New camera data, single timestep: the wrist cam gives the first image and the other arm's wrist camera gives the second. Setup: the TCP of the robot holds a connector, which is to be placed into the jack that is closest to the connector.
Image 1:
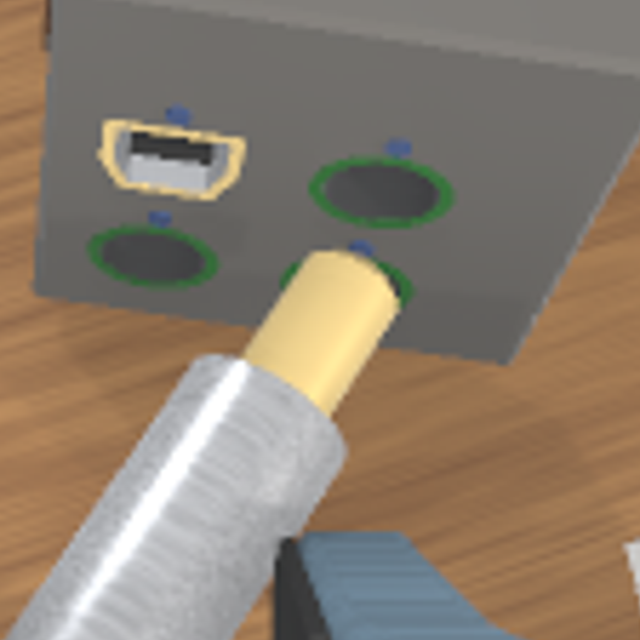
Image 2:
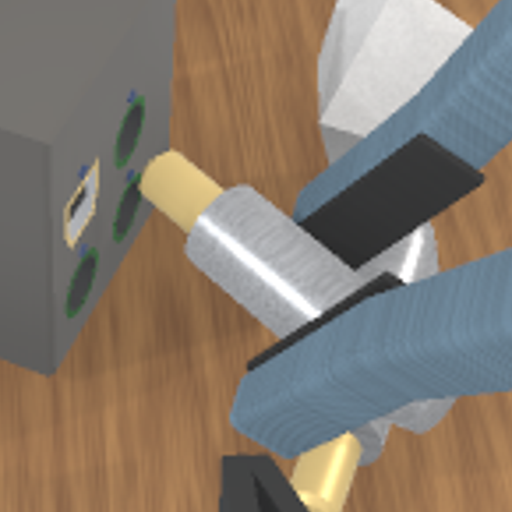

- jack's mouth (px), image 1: (381, 193)
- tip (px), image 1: (359, 274)
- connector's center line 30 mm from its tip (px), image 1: (155, 584)
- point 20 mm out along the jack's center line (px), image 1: (359, 434)
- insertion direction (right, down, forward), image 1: [0.13, -0.90, 0.42]
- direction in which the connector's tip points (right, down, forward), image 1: [0.53, -0.75, 0.38]
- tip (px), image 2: (155, 169)
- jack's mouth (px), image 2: (129, 132)
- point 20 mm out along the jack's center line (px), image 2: (259, 174)
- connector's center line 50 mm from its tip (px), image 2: (406, 379)
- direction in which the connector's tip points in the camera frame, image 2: [-0.64, -0.54, 0.55]
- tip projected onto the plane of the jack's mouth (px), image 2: (128, 160)
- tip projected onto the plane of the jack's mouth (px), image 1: (364, 225)
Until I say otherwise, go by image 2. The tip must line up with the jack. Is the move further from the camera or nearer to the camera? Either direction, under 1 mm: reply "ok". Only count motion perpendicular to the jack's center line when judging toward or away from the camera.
nearer
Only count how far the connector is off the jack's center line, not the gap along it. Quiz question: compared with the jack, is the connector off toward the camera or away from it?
Away from it
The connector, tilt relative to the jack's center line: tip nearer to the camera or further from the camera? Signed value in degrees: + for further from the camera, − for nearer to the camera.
+17
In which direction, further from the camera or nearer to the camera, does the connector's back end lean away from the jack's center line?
nearer
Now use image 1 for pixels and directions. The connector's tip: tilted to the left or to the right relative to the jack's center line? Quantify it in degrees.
right, 25 degrees
